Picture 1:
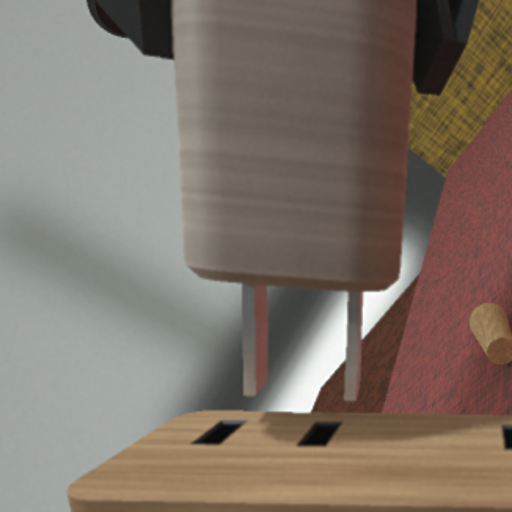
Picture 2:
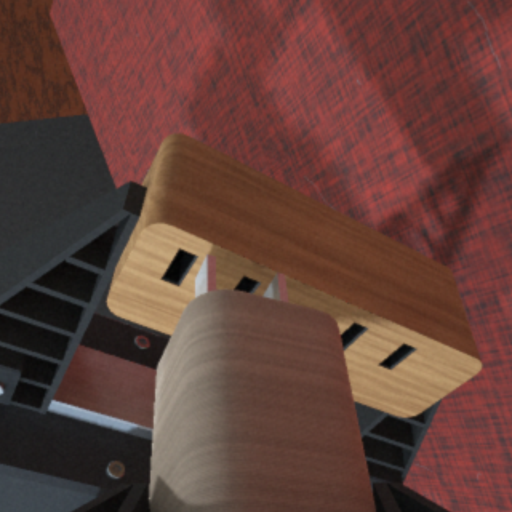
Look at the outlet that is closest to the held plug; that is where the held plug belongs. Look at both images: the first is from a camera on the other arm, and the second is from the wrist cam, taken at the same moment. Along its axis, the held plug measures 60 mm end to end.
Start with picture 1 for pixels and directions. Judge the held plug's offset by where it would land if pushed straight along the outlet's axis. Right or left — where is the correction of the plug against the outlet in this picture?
Left
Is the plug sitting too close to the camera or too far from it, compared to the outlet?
Too far
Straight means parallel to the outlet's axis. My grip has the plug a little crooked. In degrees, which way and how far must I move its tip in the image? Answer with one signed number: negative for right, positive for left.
-5°
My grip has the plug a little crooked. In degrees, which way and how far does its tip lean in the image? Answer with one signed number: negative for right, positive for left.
5°
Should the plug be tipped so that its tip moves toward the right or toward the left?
Its tip should move toward the right.
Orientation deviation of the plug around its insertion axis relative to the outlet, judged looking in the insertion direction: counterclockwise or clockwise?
counterclockwise
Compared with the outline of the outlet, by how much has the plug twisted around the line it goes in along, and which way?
Anticlockwise, 7°.
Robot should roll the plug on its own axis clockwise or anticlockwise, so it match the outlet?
clockwise
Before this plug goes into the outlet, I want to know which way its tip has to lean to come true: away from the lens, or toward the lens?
Toward the lens
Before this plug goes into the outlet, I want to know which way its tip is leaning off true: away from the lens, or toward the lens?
Away from the lens
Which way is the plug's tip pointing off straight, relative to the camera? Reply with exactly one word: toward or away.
away
